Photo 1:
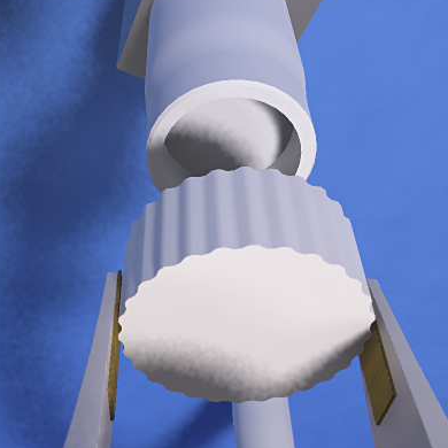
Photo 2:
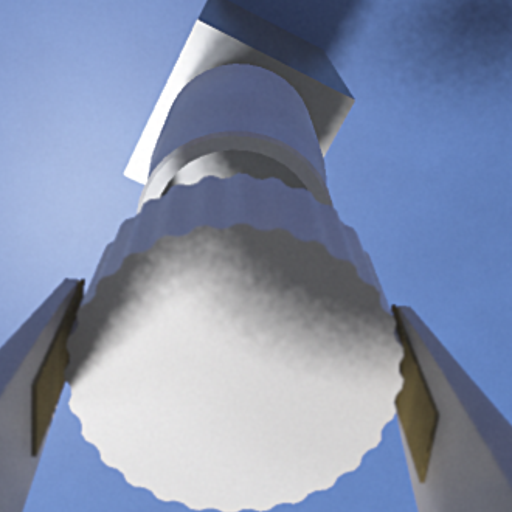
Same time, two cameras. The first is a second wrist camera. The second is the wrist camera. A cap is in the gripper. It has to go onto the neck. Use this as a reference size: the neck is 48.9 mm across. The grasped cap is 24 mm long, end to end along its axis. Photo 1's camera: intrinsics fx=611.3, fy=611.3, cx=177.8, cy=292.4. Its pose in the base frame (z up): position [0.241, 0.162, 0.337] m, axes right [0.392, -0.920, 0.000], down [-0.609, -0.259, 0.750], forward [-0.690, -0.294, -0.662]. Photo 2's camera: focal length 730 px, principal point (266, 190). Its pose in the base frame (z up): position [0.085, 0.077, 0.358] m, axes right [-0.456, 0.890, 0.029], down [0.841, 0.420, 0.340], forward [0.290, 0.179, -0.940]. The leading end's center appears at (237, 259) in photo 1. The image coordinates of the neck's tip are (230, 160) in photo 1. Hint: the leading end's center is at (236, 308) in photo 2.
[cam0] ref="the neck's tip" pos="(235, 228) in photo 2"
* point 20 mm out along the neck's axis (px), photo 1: (235, 205)
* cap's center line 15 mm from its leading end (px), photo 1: (241, 306)
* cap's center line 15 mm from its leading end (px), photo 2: (235, 350)
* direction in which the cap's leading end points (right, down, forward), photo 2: [-0.03, -0.34, 0.94]
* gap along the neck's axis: 40.0 mm
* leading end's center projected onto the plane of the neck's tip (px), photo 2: (238, 228)
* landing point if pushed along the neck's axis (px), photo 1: (228, 160)
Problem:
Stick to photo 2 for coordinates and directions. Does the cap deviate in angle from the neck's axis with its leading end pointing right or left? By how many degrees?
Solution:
0.2° left
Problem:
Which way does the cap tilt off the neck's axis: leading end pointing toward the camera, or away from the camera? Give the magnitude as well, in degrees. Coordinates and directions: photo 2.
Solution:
0.0°
